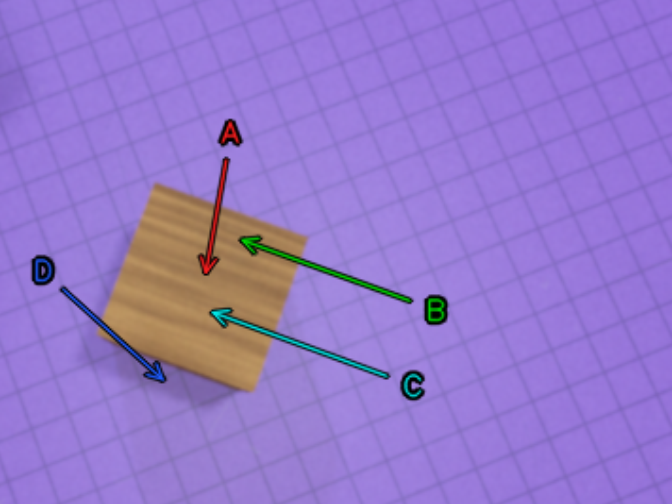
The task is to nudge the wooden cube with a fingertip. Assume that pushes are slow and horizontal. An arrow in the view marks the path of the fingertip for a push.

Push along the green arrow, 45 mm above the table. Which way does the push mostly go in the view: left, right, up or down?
left

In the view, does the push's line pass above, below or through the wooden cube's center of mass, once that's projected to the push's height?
Above it

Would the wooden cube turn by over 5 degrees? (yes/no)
yes
